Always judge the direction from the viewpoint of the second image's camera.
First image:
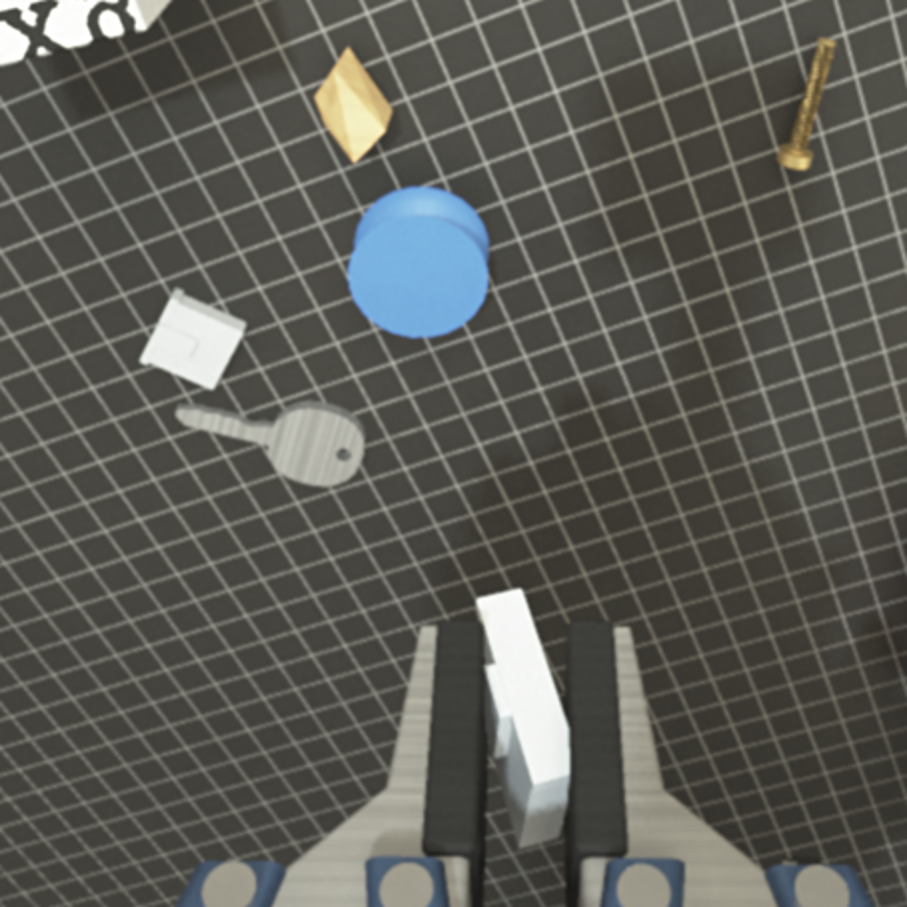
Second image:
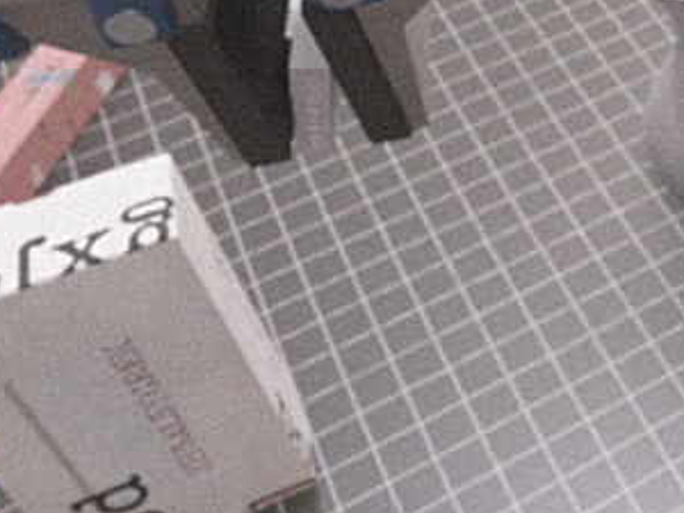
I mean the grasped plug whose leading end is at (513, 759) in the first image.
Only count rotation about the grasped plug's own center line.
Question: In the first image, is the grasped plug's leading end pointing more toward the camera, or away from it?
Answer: away
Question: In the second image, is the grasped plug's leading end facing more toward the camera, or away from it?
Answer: toward
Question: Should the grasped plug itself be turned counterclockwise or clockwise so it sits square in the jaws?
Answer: counterclockwise
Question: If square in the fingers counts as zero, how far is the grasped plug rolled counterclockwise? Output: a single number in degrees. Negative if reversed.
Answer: -17
